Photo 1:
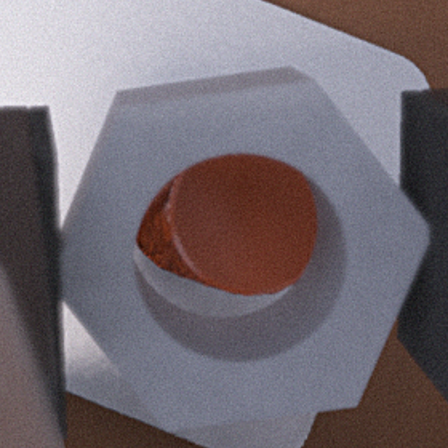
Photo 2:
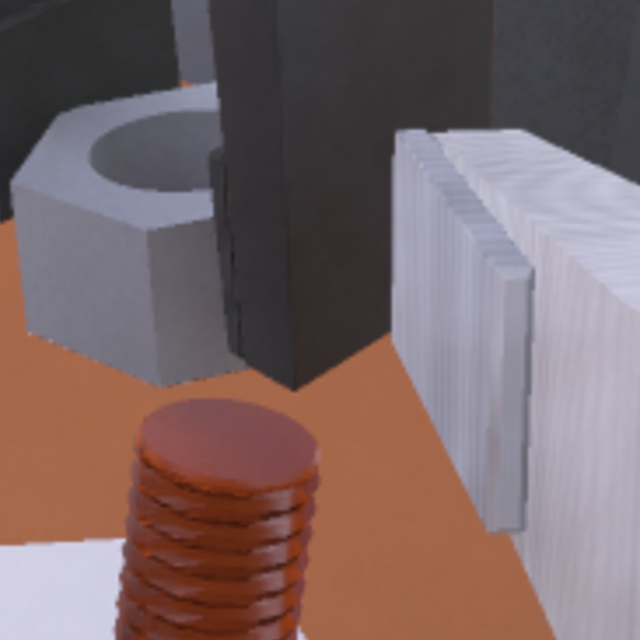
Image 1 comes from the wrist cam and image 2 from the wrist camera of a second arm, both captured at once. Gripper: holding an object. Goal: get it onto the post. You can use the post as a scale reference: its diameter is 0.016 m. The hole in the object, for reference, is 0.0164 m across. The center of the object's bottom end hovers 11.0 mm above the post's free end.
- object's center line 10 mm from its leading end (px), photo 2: (192, 189)
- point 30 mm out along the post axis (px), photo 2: (271, 95)
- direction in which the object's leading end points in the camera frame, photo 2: [0.09, 0.91, 0.40]
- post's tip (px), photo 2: (229, 437)
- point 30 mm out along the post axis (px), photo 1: (319, 212)
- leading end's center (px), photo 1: (222, 224)
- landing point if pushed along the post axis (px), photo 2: (187, 418)
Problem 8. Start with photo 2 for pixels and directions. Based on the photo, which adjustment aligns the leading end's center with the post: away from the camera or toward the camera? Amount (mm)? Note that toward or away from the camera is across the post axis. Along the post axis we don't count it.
toward, 2 mm
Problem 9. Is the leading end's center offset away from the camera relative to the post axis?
yes
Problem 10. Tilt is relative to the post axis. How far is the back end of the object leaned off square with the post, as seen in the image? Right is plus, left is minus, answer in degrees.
-9°
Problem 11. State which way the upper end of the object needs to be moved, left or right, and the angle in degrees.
Right, 9 degrees
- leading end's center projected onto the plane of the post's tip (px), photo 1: (205, 224)
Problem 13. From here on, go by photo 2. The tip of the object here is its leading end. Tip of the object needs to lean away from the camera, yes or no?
No
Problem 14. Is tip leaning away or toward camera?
away
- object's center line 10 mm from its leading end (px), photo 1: (234, 248)
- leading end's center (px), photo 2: (200, 299)
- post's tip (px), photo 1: (250, 213)
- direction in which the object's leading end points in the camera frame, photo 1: [0.03, -0.11, 0.99]
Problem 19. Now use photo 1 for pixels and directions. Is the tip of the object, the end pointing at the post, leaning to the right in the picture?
Yes
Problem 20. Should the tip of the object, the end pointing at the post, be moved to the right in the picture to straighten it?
No
